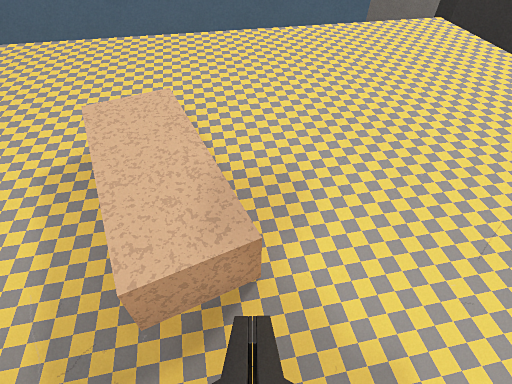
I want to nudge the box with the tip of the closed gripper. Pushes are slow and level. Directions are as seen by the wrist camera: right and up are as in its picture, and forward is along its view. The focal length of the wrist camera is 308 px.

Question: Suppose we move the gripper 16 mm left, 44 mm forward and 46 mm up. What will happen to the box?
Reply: It slides, and turns counterclockwise by about 10° (seen from above).

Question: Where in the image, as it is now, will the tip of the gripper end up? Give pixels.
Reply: [222, 210]

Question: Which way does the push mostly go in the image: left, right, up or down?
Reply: up

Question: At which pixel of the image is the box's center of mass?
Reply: [158, 180]
